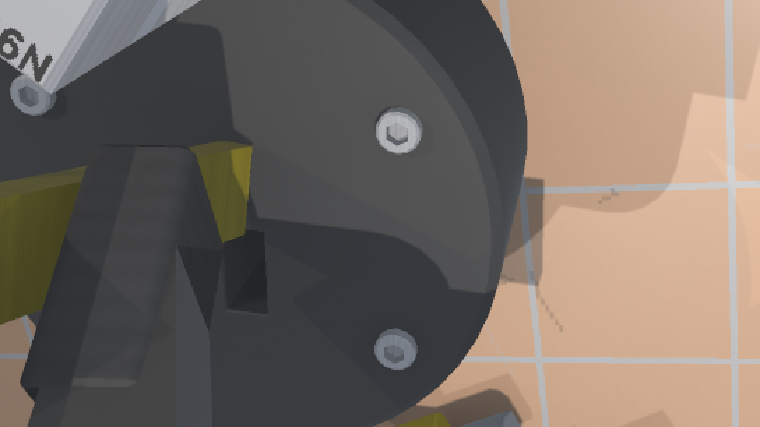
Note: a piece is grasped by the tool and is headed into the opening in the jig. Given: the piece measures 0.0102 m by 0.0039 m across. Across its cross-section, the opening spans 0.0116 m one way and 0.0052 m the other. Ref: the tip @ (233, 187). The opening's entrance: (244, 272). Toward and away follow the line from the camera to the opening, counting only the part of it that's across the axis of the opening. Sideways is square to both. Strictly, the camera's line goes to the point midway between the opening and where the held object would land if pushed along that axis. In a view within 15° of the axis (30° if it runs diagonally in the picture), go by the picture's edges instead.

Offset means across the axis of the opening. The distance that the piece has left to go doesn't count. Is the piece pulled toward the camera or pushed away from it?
pulled
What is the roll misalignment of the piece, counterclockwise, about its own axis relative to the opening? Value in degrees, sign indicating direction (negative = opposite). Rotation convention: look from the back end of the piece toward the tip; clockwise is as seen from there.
-0.1
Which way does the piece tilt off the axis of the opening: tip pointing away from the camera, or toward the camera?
away
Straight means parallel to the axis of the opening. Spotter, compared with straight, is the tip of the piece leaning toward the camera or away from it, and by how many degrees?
Away from the camera, 7.3°
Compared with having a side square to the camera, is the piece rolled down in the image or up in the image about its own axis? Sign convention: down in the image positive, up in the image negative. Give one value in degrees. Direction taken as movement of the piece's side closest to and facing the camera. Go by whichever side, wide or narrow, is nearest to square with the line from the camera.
+23.0
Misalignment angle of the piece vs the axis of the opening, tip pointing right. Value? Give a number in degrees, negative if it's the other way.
+18.1
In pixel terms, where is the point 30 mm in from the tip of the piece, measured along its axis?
(33, 242)
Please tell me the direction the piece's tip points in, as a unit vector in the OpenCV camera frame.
[0.33, -0.06, 0.94]
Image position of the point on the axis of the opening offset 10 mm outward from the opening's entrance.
(210, 320)
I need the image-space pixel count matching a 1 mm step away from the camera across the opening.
6.8
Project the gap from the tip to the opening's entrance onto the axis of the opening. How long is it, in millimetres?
1.9 mm
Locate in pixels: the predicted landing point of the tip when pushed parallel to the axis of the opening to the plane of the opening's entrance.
(240, 180)
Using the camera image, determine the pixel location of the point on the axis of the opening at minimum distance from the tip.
(238, 280)
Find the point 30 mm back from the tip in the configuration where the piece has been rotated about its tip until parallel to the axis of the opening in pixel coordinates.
(95, 347)
